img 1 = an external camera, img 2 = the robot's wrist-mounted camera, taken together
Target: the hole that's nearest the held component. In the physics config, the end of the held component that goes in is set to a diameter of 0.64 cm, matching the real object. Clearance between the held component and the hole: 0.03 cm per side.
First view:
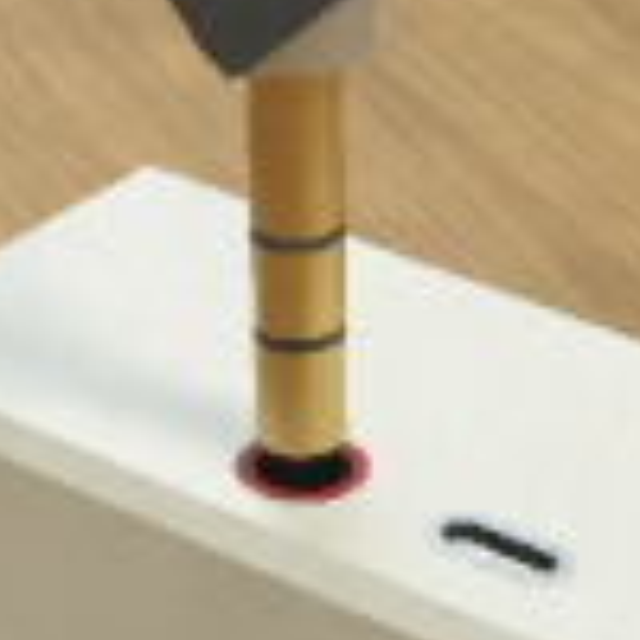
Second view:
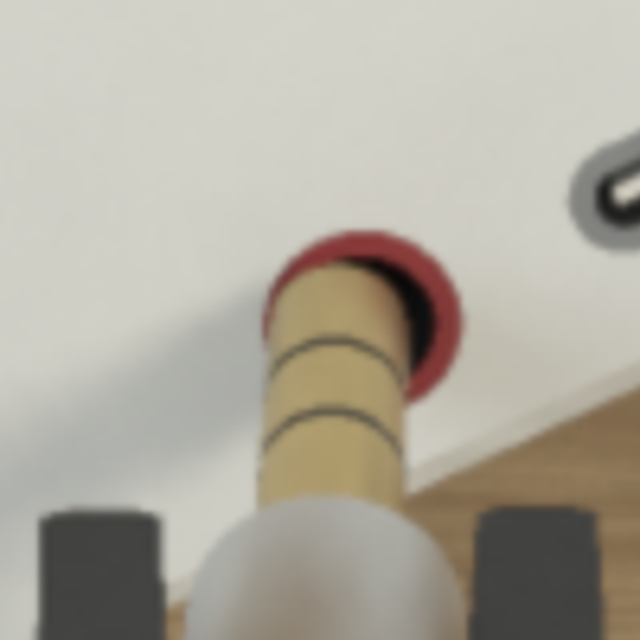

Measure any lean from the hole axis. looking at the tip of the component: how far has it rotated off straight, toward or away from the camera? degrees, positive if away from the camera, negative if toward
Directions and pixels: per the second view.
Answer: -2°
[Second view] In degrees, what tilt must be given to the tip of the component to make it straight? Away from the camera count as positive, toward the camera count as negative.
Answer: +2°
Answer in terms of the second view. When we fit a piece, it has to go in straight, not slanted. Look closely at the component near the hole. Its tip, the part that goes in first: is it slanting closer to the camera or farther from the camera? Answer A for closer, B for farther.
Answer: A
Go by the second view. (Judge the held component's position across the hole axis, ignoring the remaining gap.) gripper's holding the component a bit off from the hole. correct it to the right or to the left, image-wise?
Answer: to the right
